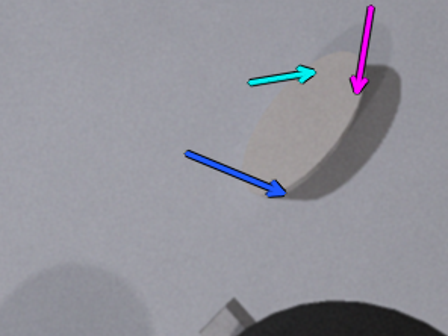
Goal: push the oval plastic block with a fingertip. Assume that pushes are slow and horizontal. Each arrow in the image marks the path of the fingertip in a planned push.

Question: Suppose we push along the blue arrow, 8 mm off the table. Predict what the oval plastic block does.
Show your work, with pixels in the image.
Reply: The push goes from (187, 153) to (282, 192).
In the image, it goes mostly right.
The center of mass is at (305, 125).
The push's line passes below the center of mass.
Pushing right, below the center of mass, turns it counterclockwise.
Answer: It slides, and turns counterclockwise by about 25° (seen from above).
